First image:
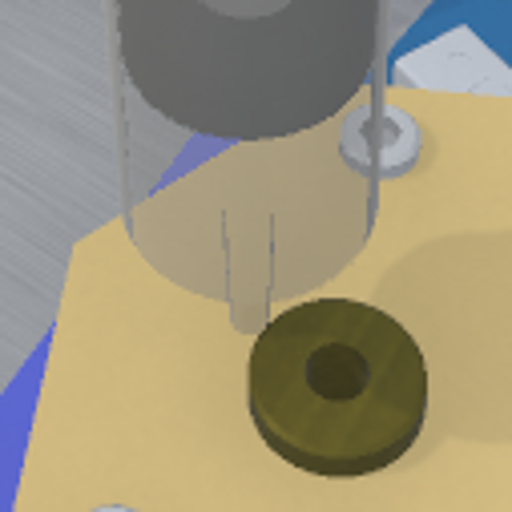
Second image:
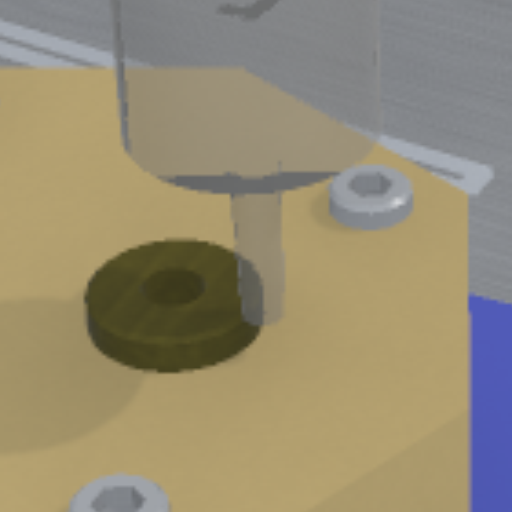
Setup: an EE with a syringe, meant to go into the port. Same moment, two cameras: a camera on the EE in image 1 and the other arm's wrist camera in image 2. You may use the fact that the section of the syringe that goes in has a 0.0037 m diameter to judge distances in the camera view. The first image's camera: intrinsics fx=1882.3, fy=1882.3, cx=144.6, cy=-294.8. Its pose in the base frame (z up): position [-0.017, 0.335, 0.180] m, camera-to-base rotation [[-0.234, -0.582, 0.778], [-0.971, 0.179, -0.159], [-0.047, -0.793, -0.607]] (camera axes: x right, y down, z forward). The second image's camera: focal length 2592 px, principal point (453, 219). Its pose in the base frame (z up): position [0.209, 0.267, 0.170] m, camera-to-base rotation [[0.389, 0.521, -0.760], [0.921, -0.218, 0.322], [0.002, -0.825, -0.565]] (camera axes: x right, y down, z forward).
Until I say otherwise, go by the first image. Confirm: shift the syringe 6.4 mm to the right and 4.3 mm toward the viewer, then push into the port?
Not yet. Swing the syringe's tail end 2.2° away from the viewer, pivoting on its leading end. Then make that move, and push it straight in.
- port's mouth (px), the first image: (337, 372)
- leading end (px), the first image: (249, 316)
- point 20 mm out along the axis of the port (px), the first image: (341, 197)
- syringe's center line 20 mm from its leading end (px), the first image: (248, 151)
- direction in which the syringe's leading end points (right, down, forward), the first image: [0.04, 0.77, 0.64]
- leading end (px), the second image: (263, 314)
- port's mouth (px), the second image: (173, 286)
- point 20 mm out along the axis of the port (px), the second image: (156, 52)
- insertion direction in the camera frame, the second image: [0.00, 0.83, 0.57]
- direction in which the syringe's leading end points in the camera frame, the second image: [0.01, 0.85, 0.53]
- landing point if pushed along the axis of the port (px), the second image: (263, 316)
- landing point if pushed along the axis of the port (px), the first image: (249, 318)
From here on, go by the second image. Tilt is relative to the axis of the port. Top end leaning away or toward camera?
away
